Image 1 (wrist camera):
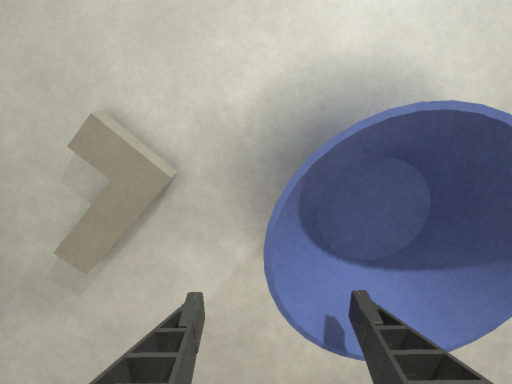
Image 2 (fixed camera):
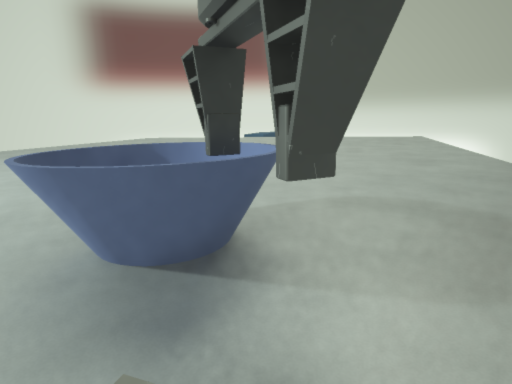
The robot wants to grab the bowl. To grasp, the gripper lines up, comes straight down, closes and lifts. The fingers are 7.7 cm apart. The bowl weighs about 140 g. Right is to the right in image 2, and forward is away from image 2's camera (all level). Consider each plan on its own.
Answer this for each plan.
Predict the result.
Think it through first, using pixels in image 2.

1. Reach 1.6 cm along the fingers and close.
Open fingertips: (226, 184) and (298, 221)
Their height above the table: 3.5 cm
Way in: clear.
The fingers overlap it by 1.9 cm from their tips.
Width at the pads: 2.2 cm
Once gripped, the pads press on it about 20° from head-on.
Weight: about 140 g
Center of mass: (163, 201), 6.4 cm horizontally from the middle of where it's gripped
That's more twist than the pads can resist.
Answer: It swings in the fingers, since they grip too far from its center of mass.

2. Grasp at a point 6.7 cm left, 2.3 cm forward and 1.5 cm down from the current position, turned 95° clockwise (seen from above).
Open fingertips: (39, 195) and (200, 182)
Their height above the table: 3.6 cm
Way in: a finger hits the bowl at (7, 163).
Answer: A finger hits the bowl on the way in.
